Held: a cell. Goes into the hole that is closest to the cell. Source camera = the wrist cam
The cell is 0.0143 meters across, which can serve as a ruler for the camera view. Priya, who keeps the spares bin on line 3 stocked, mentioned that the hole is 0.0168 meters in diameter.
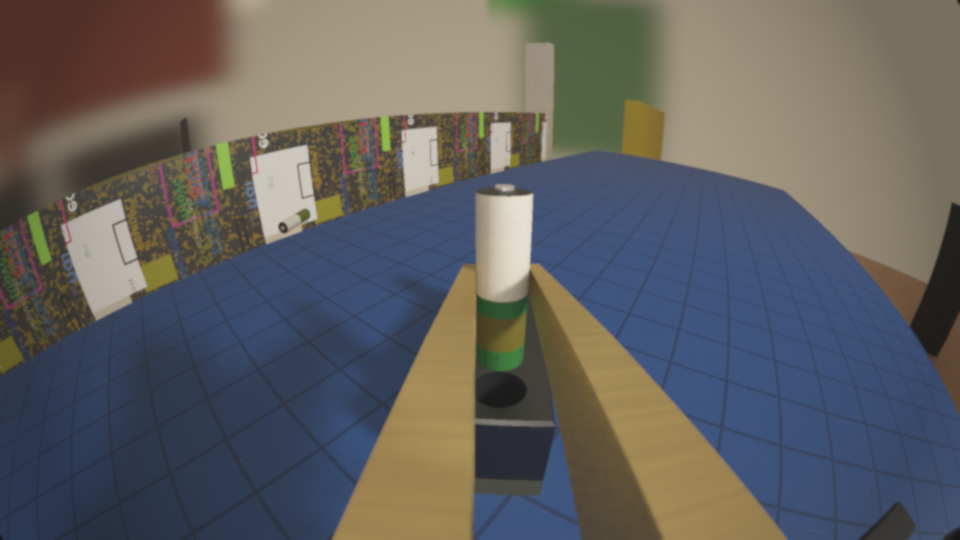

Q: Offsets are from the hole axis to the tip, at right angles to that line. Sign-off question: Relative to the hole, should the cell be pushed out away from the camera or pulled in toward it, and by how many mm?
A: In toward the camera, 6.3 mm
